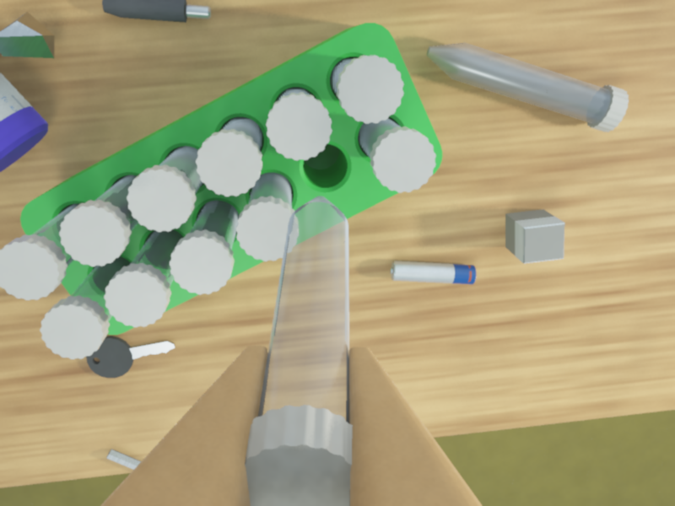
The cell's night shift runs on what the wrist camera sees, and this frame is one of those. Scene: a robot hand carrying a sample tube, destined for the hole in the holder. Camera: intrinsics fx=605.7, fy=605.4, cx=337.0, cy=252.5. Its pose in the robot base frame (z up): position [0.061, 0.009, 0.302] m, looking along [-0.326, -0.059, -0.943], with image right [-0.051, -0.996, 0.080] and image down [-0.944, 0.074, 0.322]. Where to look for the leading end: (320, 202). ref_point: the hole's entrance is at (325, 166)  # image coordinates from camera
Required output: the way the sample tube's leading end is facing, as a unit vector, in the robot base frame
[0.25, -0.10, -0.96]
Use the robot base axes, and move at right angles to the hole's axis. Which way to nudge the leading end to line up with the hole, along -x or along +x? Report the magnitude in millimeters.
-x, 4.1 mm
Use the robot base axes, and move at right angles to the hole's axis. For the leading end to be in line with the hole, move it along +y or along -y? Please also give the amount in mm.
-y, 6.0 mm
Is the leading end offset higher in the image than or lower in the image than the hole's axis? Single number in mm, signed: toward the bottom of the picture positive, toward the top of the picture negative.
-3.8
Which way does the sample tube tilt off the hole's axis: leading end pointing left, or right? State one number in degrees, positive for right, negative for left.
5
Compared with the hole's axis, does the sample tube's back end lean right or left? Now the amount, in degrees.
Left, 5°
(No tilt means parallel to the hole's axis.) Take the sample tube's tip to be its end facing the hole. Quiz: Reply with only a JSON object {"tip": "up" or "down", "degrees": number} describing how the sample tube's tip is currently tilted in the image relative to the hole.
{"tip": "up", "degrees": 15}
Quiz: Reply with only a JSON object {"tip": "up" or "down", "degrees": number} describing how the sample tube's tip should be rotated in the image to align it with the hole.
{"tip": "down", "degrees": 15}
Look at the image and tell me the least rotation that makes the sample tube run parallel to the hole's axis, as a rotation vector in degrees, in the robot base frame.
[6, 14, 0]
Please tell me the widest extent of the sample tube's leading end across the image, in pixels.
14 px
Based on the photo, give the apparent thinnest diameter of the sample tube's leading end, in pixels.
12 px
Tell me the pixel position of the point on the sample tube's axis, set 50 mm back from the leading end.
(312, 306)
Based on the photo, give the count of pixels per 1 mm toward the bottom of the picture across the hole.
2.4
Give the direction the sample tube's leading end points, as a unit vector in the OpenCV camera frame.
[0.01, -0.55, 0.83]
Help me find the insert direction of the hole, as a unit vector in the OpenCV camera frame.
[-0.08, -0.32, 0.94]
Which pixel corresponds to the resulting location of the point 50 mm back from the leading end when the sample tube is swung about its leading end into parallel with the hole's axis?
(332, 256)
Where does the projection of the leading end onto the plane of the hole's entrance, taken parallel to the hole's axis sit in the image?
(310, 158)
